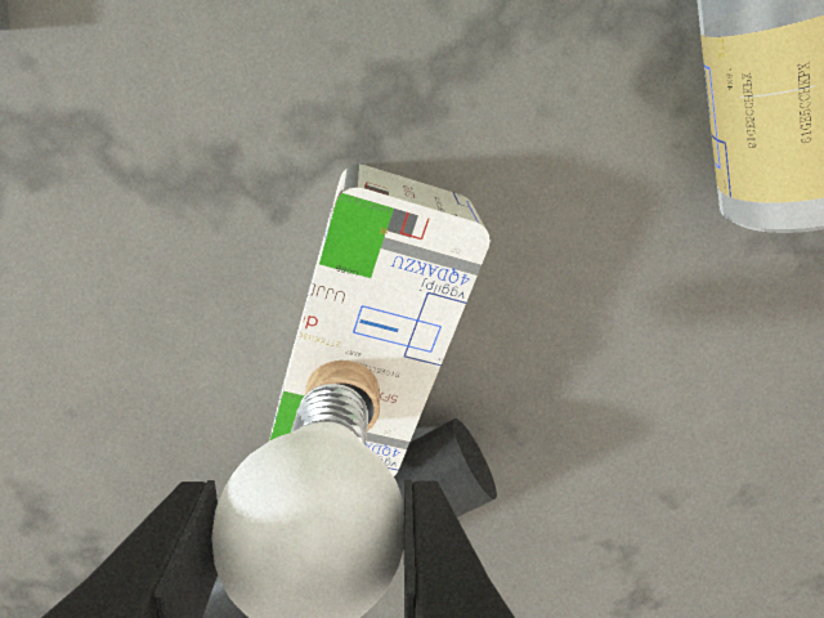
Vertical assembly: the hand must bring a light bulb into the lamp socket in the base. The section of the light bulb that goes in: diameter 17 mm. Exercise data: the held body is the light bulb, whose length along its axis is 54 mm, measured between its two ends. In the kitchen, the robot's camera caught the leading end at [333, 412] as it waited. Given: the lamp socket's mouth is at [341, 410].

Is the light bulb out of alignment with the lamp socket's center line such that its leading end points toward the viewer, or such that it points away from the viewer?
away
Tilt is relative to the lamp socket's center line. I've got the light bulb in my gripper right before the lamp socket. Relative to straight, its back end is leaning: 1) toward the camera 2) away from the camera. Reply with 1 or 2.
1
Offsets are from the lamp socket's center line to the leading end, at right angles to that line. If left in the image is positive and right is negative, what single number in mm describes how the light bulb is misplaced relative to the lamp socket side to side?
+1.9 mm
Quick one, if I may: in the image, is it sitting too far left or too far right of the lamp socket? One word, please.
left
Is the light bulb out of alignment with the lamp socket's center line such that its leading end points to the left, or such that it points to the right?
right
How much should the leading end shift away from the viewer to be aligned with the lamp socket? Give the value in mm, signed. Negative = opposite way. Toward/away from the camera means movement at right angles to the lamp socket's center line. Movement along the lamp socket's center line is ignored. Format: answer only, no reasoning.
9.7
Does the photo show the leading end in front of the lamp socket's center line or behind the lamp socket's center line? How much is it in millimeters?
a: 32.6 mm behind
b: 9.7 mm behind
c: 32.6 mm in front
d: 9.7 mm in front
d
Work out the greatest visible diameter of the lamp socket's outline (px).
65 px
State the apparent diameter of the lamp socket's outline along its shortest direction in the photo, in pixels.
53 px
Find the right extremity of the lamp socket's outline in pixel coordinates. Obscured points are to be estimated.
[373, 412]
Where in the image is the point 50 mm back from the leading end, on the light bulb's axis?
[300, 584]
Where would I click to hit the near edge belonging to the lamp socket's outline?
[343, 383]
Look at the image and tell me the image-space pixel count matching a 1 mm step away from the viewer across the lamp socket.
3.0
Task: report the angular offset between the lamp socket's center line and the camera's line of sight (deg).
37 degrees
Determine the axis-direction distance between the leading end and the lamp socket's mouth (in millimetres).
14.1 mm
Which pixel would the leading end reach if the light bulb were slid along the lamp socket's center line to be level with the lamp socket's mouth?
[336, 379]
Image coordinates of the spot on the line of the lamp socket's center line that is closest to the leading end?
[338, 444]
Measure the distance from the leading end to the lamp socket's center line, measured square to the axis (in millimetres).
9.9 mm
